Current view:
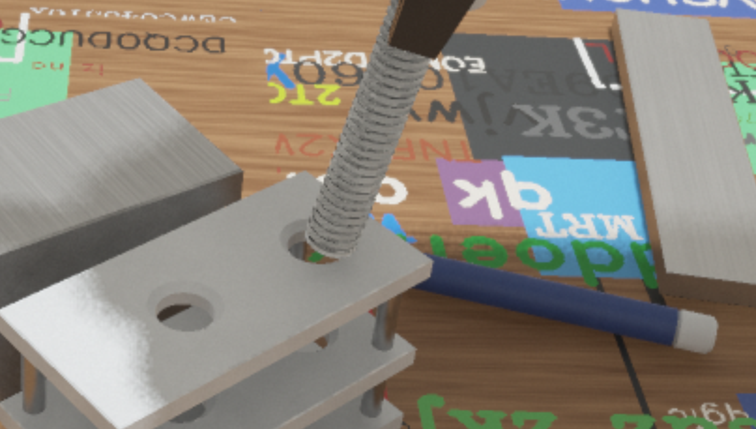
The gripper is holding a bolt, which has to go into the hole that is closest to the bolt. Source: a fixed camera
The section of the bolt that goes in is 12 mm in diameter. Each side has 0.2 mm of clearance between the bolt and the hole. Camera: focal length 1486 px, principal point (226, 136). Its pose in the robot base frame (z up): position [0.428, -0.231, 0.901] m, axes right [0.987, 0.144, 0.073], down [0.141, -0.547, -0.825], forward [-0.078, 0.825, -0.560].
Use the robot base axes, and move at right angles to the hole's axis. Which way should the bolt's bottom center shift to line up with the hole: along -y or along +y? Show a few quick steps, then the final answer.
Move right ≈ -3.0 mm, along [1.00, 0.01, 0.00]
Move to the far side ≈ 4.2 mm, along [-0.01, 1.00, 0.00]
y: -3.0 × 0.01 + 4.2 × 1.0 = 4.2 mm
Answer: +y
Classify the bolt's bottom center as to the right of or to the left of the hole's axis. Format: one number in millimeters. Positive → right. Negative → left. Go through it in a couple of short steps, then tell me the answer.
Bottom at (329, 241), hole at (315, 240)
Gap along the axis ≈ 3.6 mm
Pushed straight in, it lands at (327, 254)
Its miss has a component of 13.7 px right
Scale that way ≈ 4.59 px/mm
Offset = 13.7 / 4.59 = 3.0 mm
Answer: 3.0
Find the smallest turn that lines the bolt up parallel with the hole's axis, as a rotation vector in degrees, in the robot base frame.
[0, -10, 0]
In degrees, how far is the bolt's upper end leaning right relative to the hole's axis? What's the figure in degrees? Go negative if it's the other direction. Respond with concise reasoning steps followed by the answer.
Bottom at (329, 241)
30 mm back along its center line: (372, 131)
If it were straight, that would be at (346, 126)
The difference has a component of 26.4 px right
At about 4.91 px/mm, that's 26.4 / 4.91 = 5.4 mm
Its upper end leans asin(5.4 / 30) = 10° that way, so its bottom points left
Answer: 10
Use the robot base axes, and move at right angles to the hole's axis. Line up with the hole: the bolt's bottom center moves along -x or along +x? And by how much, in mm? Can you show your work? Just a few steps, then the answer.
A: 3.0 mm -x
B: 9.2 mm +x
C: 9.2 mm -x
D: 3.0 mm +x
Move right ≈ -3.0 mm, along [1.00, 0.01, 0.00]
Move to the far side ≈ 4.2 mm, along [-0.01, 1.00, 0.00]
x: -3.0 × 1.0 + 4.2 × -0.01 = -3.0 mm
Answer: A
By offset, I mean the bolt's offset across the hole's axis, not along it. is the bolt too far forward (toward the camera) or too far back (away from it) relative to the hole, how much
too far forward, 4.2 mm
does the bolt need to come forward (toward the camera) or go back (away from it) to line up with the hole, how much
back, 4.2 mm
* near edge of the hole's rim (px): (313, 257)
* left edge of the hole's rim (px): (288, 236)
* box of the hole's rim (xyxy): [288, 223, 343, 258]
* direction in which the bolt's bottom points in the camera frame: [-0.25, 0.79, 0.56]
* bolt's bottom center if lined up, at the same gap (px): (317, 227)
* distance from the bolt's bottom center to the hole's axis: 5.1 mm
